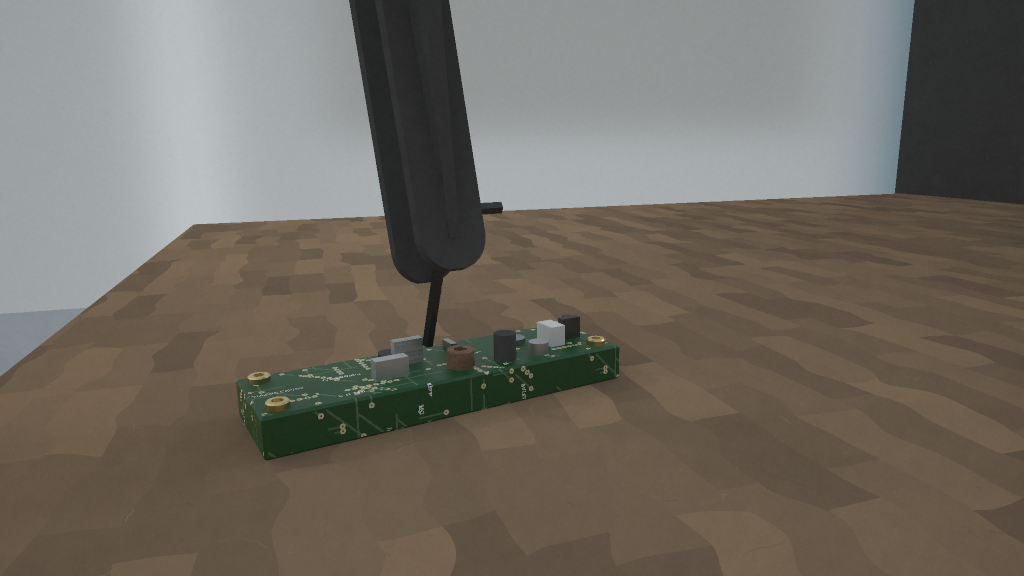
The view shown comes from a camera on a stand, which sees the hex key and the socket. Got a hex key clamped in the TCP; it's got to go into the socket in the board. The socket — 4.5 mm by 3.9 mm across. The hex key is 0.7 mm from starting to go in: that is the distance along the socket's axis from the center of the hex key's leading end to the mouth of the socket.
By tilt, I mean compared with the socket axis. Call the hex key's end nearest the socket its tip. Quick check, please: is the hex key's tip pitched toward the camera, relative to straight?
No
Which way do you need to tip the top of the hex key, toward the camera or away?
away
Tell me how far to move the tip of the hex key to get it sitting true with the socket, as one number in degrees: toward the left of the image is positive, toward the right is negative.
-9°
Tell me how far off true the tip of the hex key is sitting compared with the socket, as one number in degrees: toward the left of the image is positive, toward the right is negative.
9°
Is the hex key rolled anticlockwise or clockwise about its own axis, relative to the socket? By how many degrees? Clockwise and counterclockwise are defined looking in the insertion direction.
Can't tell exactly from this view: somewhere between 9° clockwise and 30° anticlockwise. A closer look or another angle would help.
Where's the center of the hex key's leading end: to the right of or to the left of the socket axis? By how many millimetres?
Left, 10 mm
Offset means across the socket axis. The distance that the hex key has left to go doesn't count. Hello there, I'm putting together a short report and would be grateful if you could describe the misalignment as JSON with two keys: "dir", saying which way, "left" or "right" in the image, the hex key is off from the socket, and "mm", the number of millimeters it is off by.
{"dir": "left", "mm": 10}
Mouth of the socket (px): (460, 348)
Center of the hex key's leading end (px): (427, 344)
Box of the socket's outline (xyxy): [453, 346, 466, 350]
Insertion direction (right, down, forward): [0.01, 0.98, 0.21]
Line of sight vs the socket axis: 73°
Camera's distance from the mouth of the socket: 21.2 cm
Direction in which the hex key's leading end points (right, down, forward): [-0.18, 0.83, 0.54]
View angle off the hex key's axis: 52°
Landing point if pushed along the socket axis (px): (427, 346)
